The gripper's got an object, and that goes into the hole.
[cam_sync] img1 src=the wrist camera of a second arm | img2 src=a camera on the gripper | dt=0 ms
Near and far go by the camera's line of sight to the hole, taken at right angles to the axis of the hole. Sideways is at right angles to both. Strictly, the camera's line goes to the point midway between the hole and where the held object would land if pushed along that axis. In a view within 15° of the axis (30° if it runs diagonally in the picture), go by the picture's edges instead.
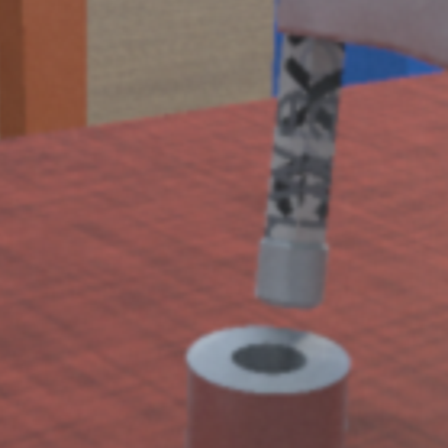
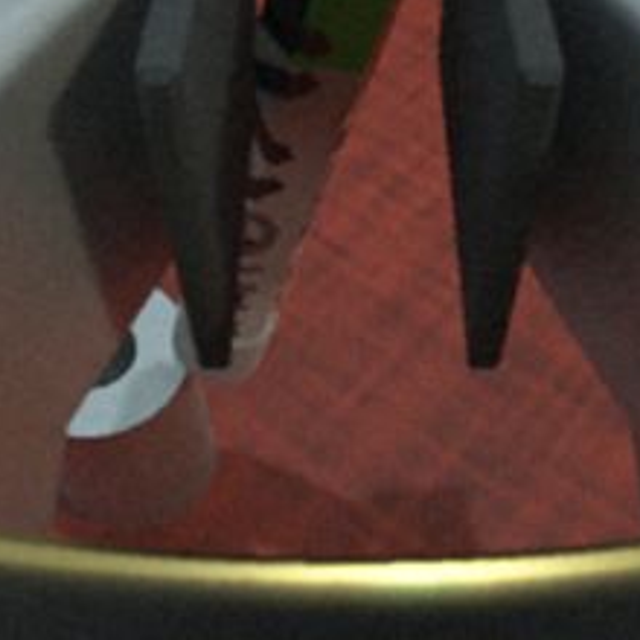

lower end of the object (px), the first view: [288, 305]
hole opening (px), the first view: [269, 358]
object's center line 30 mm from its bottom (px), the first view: [310, 88]
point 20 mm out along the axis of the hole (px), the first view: [275, 216]
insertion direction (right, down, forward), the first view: [-0.10, 0.90, 0.43]
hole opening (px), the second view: [92, 350]
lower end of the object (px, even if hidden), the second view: [215, 347]
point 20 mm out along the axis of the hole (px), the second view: [50, 238]
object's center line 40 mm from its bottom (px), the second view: [305, 84]
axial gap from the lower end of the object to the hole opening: 2.2 mm
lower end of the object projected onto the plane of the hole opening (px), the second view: [217, 358]
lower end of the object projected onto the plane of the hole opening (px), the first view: [288, 319]

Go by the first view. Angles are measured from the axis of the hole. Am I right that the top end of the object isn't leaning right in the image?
No

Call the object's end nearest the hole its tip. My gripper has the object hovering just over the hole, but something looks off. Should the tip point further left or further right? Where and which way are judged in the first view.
Further right.

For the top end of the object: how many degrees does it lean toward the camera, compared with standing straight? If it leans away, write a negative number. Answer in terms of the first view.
-15°

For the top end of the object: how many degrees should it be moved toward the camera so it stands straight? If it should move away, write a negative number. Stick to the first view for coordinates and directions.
+15°

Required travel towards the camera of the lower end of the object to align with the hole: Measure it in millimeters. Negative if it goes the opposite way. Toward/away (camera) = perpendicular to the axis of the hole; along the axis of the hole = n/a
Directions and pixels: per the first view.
13.7

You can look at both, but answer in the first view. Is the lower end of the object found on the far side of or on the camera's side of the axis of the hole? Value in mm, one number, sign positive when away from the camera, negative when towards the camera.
13.7

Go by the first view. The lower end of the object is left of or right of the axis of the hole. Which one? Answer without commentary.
right

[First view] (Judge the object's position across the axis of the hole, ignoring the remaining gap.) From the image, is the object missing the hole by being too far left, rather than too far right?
No
